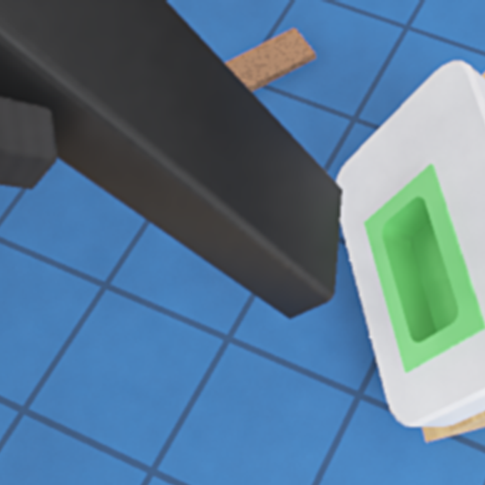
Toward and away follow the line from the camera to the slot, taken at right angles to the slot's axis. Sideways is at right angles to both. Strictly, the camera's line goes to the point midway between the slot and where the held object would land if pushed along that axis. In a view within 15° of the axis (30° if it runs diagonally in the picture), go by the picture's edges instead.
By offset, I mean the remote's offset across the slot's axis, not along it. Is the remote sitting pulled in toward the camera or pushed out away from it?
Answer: Pushed out away from the camera, 9.7 mm.
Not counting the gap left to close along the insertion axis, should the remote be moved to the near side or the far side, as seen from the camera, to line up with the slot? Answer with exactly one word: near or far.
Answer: near
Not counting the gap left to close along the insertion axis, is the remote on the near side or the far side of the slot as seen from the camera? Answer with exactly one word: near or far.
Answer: far
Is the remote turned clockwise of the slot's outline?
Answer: Yes.
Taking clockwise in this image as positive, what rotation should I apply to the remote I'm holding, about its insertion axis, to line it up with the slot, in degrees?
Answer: -4.0°
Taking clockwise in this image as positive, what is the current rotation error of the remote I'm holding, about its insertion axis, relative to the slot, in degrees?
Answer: +4.0°
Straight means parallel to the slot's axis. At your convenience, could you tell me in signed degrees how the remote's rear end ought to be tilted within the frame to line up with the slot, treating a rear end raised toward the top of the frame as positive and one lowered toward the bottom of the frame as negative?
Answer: -21.6°
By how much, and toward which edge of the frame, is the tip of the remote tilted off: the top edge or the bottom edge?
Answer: 21.6° toward the bottom edge
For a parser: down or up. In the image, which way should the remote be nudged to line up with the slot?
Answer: up
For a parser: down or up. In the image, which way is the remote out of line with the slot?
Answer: down
